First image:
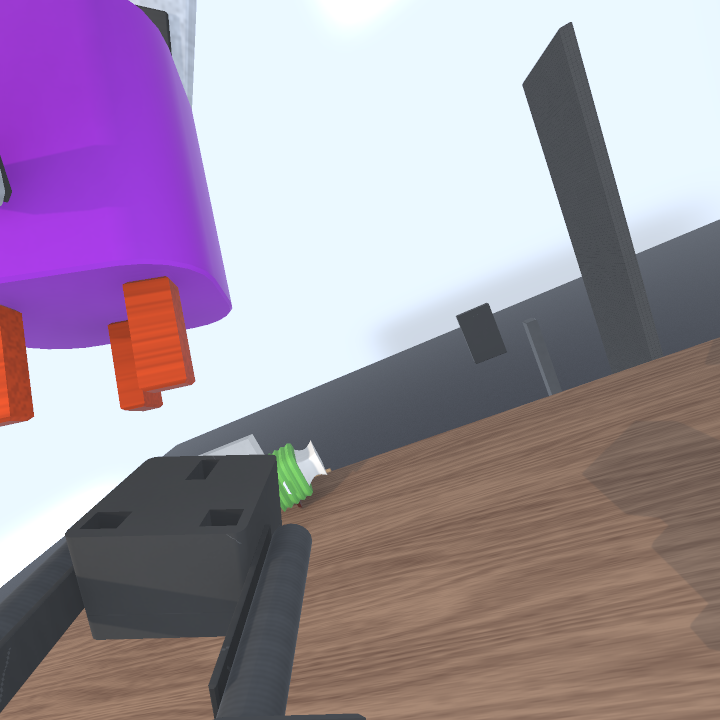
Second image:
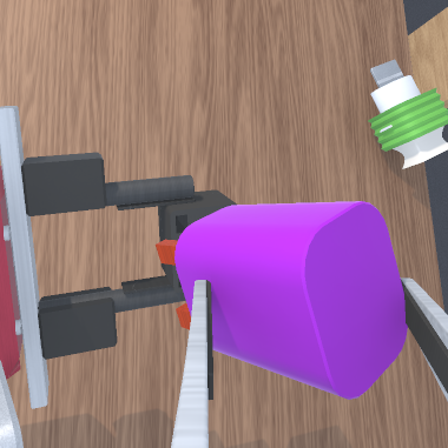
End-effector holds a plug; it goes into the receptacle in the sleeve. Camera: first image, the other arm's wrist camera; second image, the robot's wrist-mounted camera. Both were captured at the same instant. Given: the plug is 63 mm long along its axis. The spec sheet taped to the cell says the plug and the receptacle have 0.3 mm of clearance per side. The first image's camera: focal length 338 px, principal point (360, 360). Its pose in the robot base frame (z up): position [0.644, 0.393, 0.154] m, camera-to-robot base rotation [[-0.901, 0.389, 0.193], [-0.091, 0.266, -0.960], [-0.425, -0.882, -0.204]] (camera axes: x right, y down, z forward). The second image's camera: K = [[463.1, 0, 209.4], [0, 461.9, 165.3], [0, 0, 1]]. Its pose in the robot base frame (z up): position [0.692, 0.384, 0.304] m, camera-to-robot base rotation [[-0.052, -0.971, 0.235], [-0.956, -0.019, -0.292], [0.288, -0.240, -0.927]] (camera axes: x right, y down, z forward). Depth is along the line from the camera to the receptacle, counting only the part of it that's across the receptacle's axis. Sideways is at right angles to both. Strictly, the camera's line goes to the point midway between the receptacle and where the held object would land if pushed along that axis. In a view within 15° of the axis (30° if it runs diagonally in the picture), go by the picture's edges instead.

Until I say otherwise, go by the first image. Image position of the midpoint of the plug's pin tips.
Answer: (122, 407)

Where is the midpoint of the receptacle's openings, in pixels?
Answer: (188, 488)

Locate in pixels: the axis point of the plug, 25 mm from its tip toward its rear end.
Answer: (101, 270)

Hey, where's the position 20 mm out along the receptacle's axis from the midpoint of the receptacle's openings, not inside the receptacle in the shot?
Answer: (174, 402)

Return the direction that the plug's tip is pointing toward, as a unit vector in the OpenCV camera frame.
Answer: [0.24, 0.96, -0.13]

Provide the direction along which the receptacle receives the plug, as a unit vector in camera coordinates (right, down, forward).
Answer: [0.02, 0.97, 0.24]

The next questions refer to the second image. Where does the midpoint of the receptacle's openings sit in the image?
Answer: (206, 248)

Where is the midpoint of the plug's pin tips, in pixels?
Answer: (195, 270)

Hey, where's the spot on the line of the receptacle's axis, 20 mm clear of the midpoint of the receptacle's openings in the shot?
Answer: (224, 268)

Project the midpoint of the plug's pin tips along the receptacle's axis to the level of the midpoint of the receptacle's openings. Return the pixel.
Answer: (178, 246)

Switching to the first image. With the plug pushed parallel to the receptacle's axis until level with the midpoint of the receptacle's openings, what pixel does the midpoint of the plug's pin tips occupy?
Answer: (146, 525)

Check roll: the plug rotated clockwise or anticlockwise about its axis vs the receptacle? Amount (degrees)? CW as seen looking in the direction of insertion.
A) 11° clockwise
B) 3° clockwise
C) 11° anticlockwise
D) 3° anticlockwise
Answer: C

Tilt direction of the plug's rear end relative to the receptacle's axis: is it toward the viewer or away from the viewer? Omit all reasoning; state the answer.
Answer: Away

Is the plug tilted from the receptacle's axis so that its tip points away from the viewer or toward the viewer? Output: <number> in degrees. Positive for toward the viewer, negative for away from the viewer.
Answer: 25

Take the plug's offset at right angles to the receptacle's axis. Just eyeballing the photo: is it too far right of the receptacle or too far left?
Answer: It's too far left.

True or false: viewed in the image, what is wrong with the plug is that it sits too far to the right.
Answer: False

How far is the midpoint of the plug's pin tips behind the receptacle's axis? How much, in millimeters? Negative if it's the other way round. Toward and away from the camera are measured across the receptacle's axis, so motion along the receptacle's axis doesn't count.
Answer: -8.2

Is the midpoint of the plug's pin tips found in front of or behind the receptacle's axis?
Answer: In front
